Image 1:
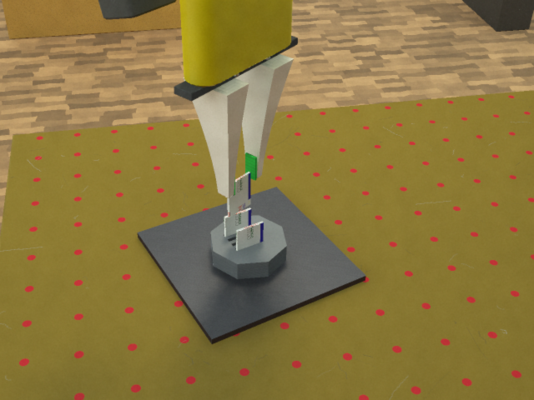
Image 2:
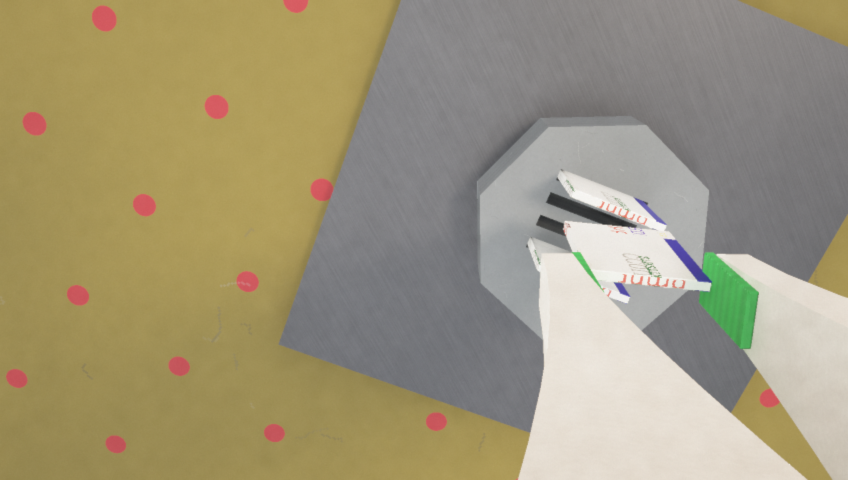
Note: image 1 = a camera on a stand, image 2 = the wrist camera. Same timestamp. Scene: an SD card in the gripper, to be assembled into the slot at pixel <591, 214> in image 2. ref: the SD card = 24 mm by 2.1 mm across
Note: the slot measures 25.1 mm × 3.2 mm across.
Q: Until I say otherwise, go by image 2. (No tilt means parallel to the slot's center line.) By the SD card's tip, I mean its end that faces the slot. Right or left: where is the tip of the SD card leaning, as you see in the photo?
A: right
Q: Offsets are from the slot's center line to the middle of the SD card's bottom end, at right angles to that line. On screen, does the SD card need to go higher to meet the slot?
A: No
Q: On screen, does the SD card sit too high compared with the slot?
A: Yes
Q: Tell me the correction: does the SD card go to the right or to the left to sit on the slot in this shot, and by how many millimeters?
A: To the left, 1 millimeter
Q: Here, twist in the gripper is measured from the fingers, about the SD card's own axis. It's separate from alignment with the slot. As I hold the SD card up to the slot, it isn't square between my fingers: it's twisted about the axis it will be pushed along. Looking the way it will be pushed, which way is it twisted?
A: Clockwise
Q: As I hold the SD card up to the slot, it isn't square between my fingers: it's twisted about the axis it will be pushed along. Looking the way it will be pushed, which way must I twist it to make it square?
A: Counterclockwise
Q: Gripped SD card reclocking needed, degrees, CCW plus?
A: +5°
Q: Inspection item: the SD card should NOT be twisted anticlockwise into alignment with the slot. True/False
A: True
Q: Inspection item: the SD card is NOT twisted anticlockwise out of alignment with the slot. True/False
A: False
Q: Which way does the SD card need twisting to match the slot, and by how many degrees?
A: Clockwise, 16°
